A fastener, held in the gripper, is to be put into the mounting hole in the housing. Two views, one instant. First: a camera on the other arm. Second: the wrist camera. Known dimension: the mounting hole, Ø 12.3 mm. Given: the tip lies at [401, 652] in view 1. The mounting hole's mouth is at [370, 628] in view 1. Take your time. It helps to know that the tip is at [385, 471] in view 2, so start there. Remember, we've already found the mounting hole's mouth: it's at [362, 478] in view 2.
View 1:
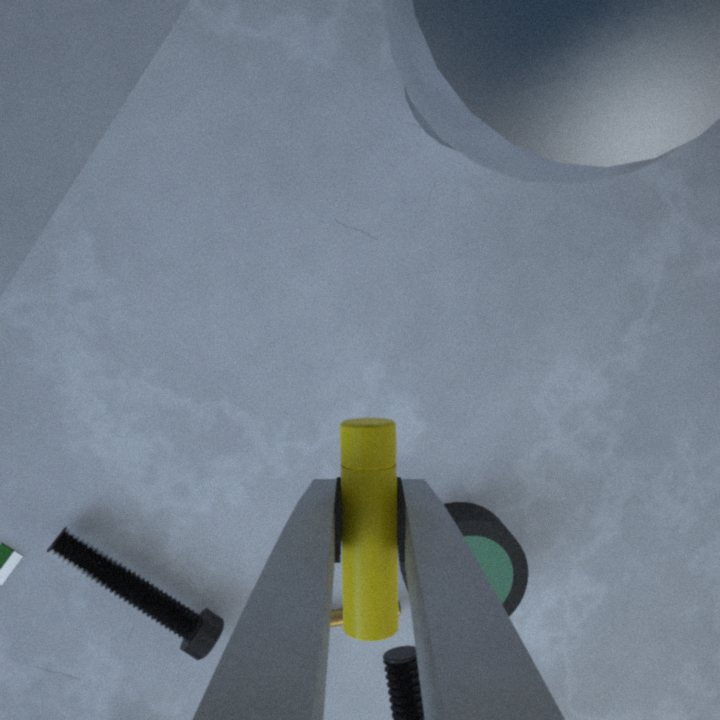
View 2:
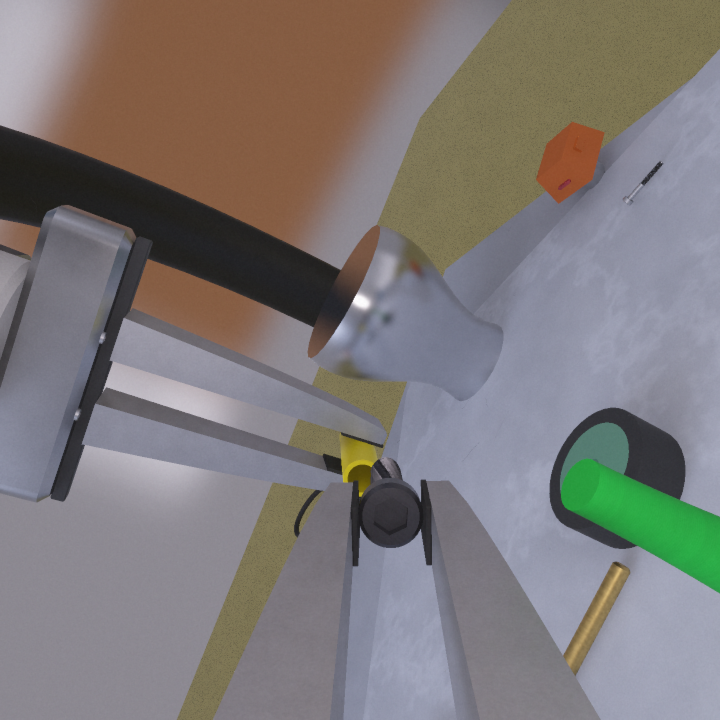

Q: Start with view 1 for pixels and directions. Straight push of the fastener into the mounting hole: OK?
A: Not yet. Tilt the fastener's rear end 9° left and 8° to the far side, pivoting on its tip. Move the fastener 9 mm left and 6 mm to the near side. Then slide it straight in.
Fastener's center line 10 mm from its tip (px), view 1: [406, 686]
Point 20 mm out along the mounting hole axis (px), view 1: [371, 695]
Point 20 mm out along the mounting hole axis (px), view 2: [365, 497]
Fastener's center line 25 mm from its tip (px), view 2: [386, 483]
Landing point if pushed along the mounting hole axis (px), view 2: [383, 463]
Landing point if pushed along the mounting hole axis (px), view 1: [401, 619]
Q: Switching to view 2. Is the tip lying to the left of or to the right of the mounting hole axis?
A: Right
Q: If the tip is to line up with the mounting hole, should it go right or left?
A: Left
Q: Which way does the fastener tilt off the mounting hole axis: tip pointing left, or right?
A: Right
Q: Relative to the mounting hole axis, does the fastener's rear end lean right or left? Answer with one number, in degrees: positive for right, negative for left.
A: -2
